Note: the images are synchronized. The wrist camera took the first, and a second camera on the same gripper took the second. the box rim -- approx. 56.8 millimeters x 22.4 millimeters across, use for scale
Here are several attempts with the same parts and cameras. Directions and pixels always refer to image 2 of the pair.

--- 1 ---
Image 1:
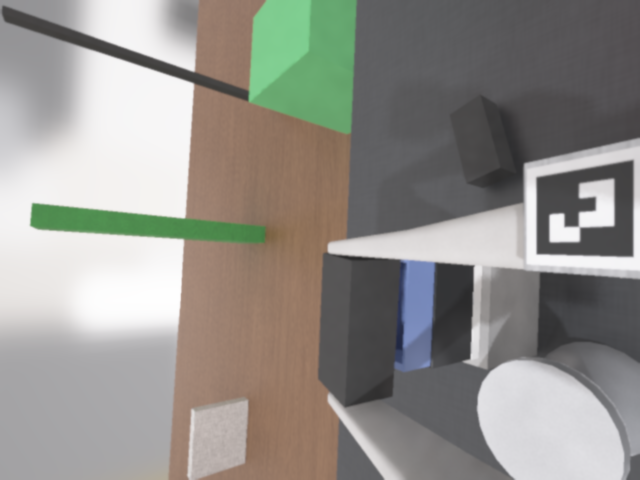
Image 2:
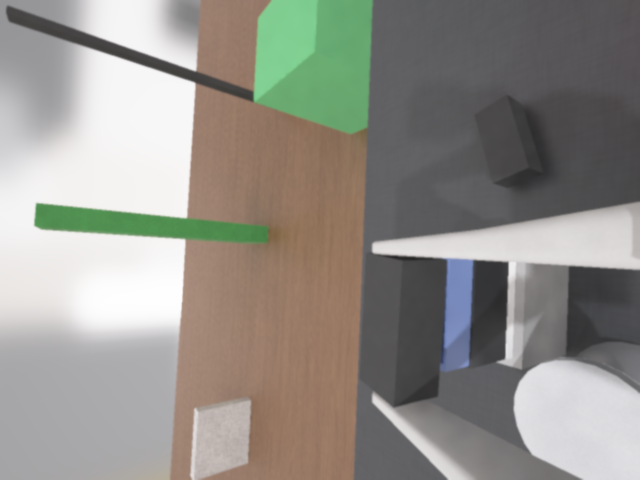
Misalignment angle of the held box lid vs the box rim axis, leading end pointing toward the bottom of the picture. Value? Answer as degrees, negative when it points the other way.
-1

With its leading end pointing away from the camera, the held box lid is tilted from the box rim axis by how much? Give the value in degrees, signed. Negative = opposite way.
-11

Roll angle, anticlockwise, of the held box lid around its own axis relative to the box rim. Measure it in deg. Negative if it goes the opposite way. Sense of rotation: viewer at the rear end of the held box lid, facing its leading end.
-5

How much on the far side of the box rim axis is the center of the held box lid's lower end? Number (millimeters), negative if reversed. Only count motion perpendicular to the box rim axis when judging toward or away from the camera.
-6.8

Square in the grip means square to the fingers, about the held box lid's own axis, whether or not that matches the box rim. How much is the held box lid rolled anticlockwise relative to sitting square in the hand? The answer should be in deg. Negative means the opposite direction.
-5
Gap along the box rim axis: 15.2 mm

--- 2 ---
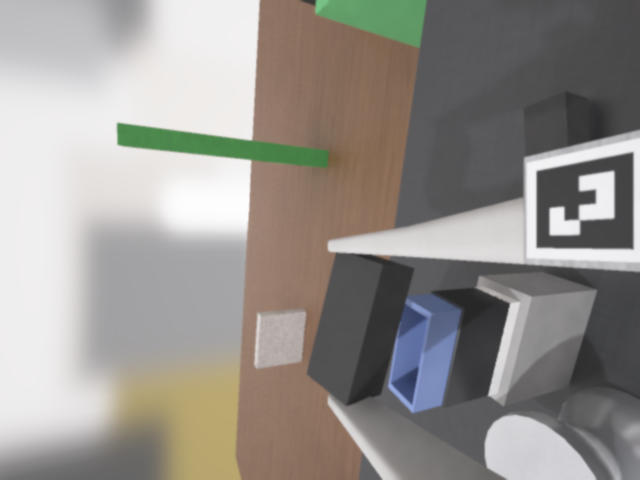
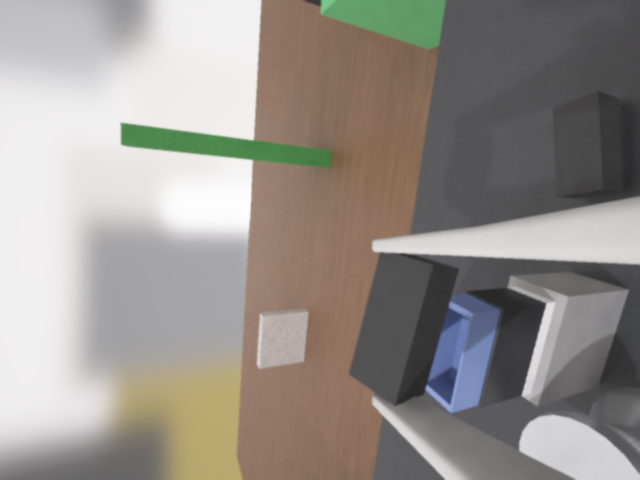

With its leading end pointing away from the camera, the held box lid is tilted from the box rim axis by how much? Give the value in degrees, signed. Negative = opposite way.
20

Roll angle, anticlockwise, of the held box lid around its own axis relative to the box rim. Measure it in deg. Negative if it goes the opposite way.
2

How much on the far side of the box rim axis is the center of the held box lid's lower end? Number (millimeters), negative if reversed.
-13.2

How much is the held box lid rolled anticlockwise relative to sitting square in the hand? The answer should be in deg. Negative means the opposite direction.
-13
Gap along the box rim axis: 25.2 mm

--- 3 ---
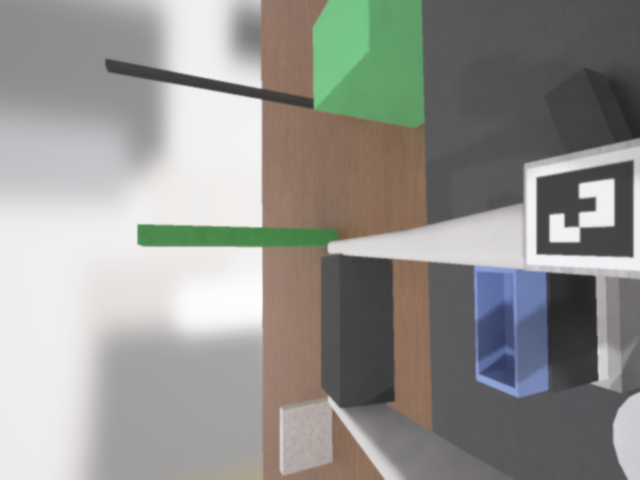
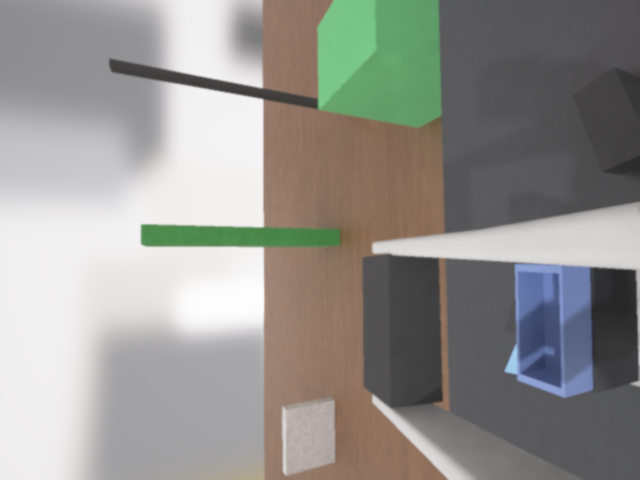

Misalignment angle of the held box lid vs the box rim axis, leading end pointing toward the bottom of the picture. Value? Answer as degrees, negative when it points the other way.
3

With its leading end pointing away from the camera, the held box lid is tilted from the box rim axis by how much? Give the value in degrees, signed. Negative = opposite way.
-6

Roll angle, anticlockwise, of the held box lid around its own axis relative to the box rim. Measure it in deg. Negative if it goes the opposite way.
3

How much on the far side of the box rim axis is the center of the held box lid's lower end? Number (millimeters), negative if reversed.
20.5

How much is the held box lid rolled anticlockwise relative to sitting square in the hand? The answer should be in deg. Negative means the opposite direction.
5
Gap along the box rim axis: 48.4 mm

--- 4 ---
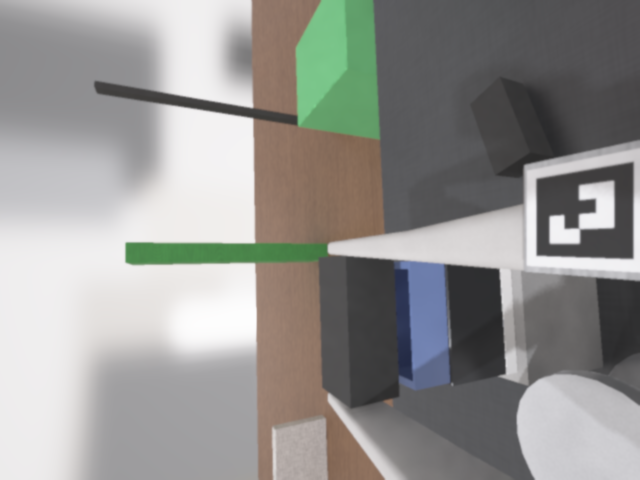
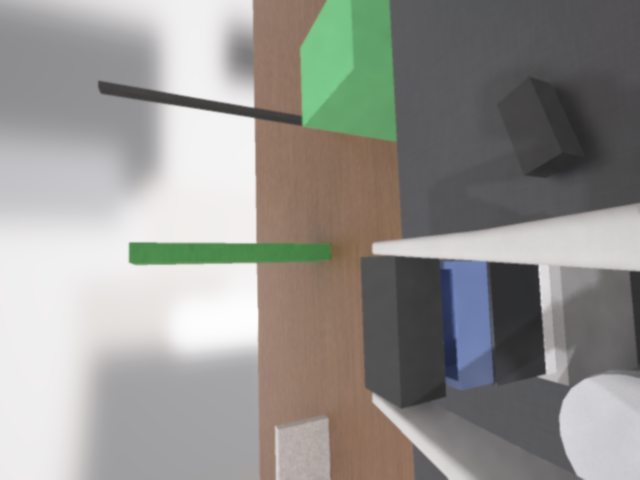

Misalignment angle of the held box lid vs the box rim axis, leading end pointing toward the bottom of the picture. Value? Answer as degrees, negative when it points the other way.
-1

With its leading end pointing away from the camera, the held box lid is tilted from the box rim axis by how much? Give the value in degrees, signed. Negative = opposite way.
1

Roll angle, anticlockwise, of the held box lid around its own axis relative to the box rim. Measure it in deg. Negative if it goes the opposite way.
-1

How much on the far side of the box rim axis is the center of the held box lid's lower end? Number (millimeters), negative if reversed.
2.2

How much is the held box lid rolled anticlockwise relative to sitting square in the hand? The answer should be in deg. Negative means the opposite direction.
4
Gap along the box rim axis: 8.5 mm

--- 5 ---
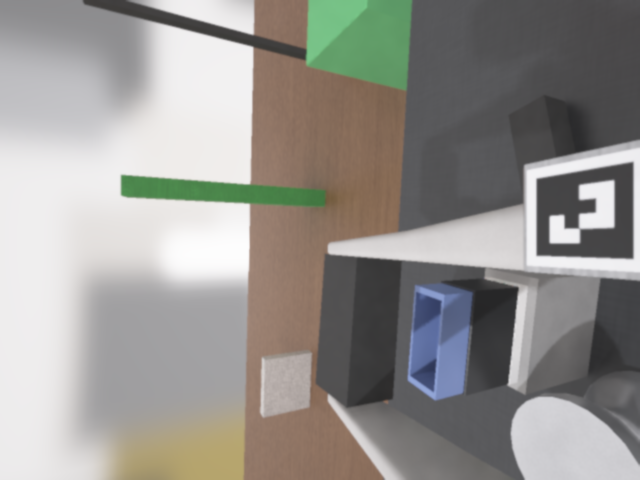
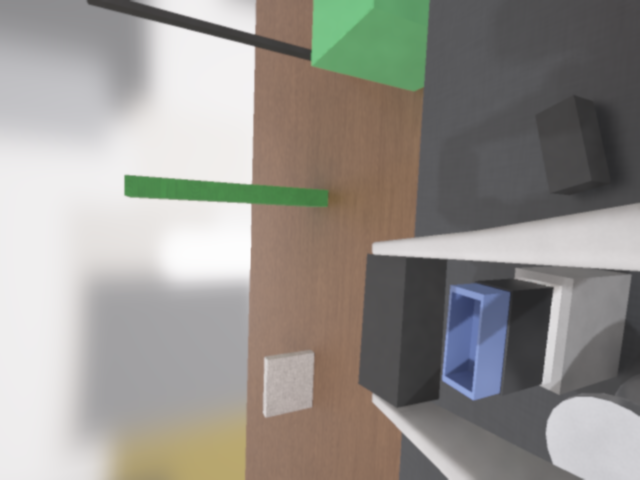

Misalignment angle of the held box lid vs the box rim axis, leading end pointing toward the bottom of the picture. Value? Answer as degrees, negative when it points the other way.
3

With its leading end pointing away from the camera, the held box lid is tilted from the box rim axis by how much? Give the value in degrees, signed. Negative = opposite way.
5

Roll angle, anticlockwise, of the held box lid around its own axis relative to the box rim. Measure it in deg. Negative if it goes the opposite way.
6

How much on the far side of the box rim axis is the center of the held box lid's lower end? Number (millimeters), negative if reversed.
-14.2

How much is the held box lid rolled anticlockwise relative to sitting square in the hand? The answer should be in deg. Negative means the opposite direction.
0
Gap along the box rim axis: 37.0 mm

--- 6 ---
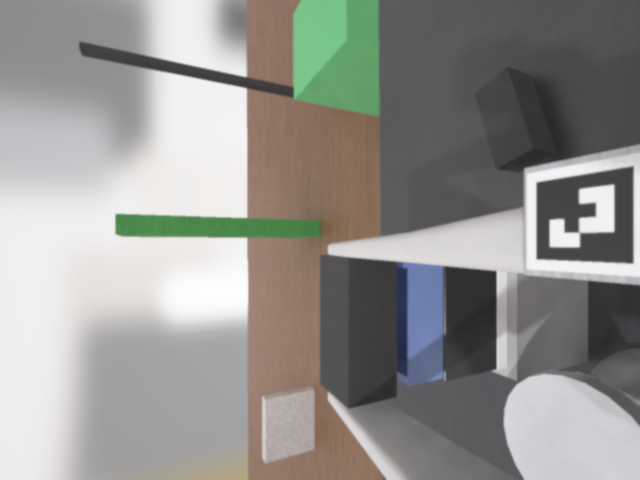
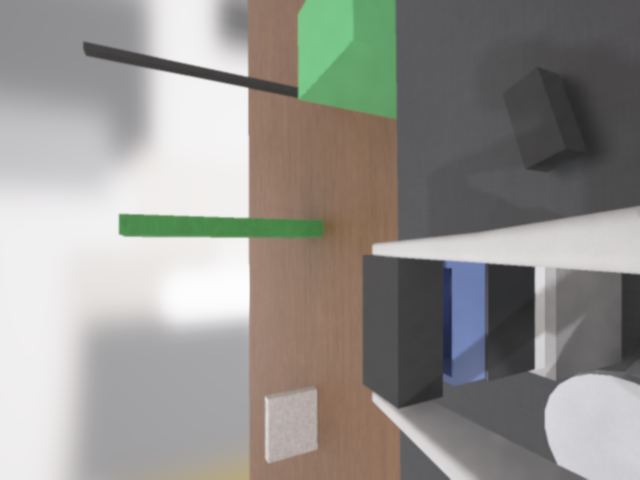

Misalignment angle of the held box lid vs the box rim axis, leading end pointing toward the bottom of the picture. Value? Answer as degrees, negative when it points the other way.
0

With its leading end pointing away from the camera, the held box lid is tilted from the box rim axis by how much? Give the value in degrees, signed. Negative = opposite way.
0

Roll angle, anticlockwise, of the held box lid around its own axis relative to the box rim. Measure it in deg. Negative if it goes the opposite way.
0

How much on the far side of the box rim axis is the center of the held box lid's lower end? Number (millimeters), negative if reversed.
0.0

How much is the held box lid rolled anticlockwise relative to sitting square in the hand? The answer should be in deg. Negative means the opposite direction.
0
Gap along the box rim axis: 8.7 mm
